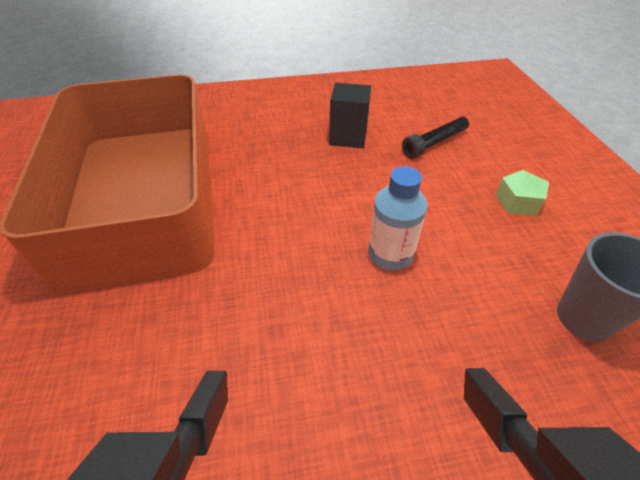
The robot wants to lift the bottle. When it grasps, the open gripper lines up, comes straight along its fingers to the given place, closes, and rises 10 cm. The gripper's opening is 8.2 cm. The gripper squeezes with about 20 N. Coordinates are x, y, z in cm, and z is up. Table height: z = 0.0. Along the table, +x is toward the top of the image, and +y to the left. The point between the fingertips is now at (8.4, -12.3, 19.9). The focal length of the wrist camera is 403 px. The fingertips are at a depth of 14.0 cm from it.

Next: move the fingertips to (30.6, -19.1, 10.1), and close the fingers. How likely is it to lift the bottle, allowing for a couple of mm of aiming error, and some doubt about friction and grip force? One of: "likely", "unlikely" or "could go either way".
could go either way
